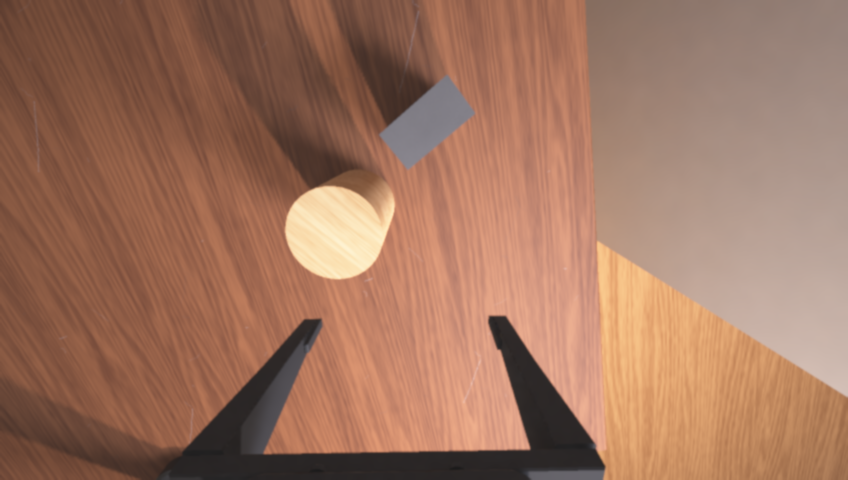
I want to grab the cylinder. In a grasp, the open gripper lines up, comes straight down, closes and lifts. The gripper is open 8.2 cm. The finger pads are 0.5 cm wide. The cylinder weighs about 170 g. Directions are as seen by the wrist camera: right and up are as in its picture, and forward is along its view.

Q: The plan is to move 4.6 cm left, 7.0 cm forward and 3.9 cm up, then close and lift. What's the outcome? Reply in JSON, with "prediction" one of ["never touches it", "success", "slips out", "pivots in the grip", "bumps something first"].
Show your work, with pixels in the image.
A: Open fingertips: (287, 242) and (403, 240)
Their height above the table: 7.4 cm
Way in: clear.
The fingers overlap it by 2.2 cm from their tips.
Width at the pads: 5.7 cm
Once gripped, the pads press on it about 20° from head-on.
Weight: about 170 g
Center of mass: (349, 216), 1.1 cm horizontally from the middle of where it's gripped
The pads can hold that.
Answer: {"prediction": "success"}
